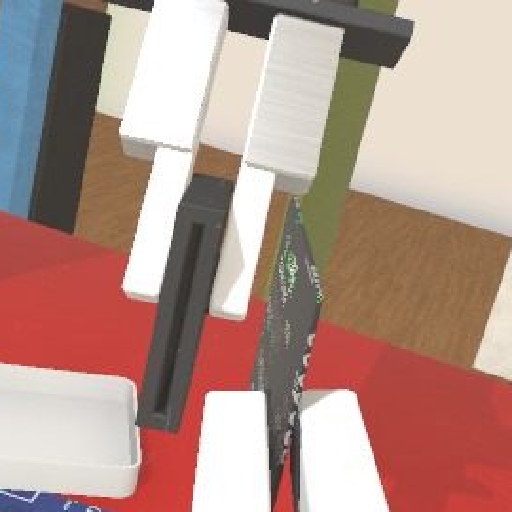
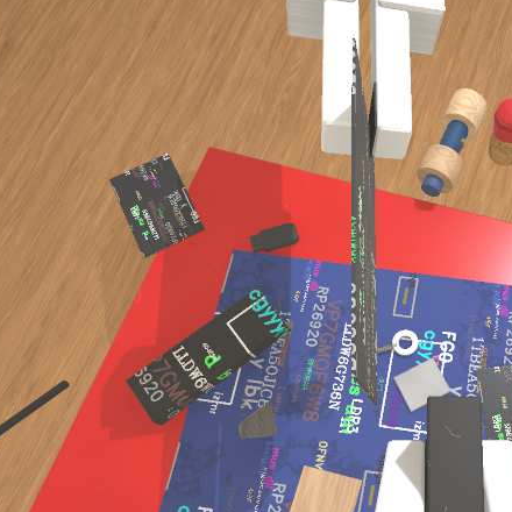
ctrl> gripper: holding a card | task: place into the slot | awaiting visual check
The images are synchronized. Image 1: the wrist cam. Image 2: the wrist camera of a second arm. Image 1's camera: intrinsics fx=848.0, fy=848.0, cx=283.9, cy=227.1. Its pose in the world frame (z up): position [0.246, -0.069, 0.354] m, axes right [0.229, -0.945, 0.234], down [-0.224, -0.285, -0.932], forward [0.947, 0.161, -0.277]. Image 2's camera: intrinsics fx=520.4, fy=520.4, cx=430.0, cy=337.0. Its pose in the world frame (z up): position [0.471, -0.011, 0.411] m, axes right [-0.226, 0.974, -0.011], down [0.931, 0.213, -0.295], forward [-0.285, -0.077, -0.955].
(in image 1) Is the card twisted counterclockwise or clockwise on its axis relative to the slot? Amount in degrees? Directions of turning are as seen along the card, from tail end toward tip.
1° counterclockwise
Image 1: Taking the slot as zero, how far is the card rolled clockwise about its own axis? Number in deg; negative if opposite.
-1
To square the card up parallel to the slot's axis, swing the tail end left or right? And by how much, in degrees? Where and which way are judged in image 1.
2° left
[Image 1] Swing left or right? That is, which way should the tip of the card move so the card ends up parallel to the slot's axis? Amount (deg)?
2° right
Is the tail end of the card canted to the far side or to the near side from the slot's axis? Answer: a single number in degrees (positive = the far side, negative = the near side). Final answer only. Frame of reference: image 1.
-3
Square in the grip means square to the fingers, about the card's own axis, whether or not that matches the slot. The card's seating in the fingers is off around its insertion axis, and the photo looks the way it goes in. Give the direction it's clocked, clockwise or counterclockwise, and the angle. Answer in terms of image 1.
clockwise, 11°
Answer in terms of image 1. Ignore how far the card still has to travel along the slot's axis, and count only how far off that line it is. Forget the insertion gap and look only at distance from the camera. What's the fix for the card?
Move it away from the camera.
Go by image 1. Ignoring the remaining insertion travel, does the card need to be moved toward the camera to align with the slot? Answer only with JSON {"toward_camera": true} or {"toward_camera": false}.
{"toward_camera": false}
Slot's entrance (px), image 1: x=178, y=323
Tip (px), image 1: x=271, y=290
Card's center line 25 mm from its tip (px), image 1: x=274, y=323
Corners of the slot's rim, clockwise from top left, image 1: x=193, y=224, x=203, y=226, x=163, y=416, x=154, y=414
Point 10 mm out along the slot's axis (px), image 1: x=173, y=338
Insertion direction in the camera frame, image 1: [0.01, -0.27, 0.96]
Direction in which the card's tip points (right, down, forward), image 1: [-0.04, -0.23, 0.97]
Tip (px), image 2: x=367, y=394
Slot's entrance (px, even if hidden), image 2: x=449, y=415
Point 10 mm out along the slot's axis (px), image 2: x=448, y=381
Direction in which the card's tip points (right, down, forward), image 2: [0.04, 0.97, -0.24]
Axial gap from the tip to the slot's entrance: 0.33 cm
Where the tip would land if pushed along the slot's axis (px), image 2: x=366, y=407
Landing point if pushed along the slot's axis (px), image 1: x=271, y=286
